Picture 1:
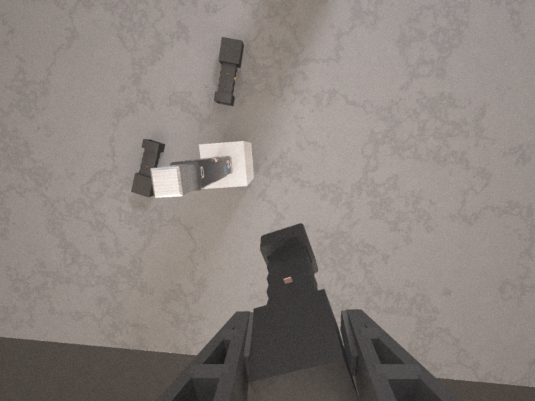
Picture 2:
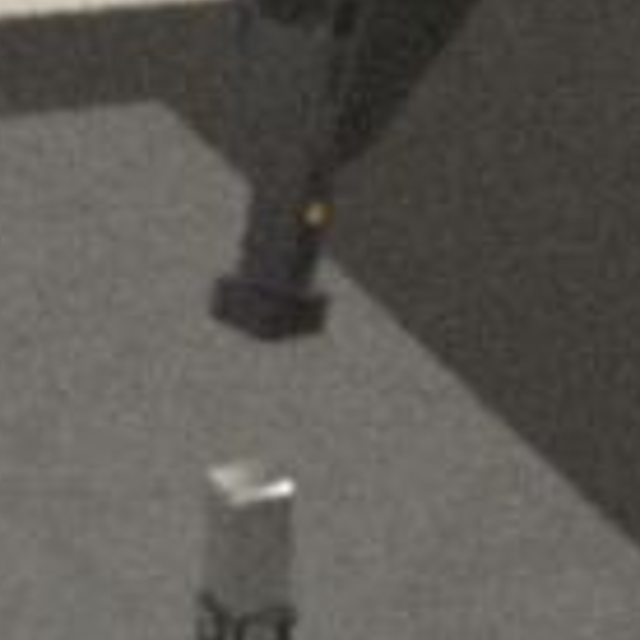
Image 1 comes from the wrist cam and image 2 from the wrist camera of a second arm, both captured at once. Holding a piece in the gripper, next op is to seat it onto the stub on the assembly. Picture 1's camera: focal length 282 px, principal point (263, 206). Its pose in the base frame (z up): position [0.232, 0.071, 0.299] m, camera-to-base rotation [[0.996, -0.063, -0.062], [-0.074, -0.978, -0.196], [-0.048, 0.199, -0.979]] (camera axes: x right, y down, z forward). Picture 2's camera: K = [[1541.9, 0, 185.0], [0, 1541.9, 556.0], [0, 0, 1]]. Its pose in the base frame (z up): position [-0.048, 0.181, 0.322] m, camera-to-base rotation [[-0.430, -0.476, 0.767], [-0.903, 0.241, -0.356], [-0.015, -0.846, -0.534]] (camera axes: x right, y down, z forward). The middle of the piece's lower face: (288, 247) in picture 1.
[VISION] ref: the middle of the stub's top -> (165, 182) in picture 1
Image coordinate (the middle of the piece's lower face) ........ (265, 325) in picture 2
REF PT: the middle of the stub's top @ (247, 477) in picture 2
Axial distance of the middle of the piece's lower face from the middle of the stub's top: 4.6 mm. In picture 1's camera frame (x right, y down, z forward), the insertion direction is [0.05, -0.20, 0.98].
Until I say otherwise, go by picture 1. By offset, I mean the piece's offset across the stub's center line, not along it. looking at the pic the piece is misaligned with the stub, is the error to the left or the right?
to the right
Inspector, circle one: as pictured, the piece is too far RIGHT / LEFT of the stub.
Right
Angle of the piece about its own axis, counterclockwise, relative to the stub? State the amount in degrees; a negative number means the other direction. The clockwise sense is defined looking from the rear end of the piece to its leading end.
16
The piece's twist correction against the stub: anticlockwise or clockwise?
The twist correction is clockwise.
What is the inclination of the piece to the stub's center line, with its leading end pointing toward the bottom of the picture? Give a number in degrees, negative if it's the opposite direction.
-11
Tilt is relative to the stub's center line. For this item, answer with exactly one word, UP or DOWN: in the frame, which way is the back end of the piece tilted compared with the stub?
DOWN
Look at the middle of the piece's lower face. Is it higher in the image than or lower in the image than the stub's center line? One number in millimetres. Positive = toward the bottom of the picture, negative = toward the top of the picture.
27.7
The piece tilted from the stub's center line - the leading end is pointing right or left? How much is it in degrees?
1° left
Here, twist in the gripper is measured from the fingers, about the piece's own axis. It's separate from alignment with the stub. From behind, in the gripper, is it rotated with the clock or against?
against
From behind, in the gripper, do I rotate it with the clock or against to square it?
with
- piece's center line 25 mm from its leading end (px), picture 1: (292, 283)
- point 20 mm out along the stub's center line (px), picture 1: (145, 188)
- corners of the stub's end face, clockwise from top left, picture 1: (150, 170), (176, 168), (180, 194), (154, 196)
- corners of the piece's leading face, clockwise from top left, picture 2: (205, 315), (266, 307), (325, 335), (265, 345)
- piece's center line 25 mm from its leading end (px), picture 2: (286, 216)
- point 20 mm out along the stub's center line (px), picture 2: (248, 382)
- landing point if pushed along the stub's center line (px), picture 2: (265, 344)
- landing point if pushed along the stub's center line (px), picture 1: (287, 244)
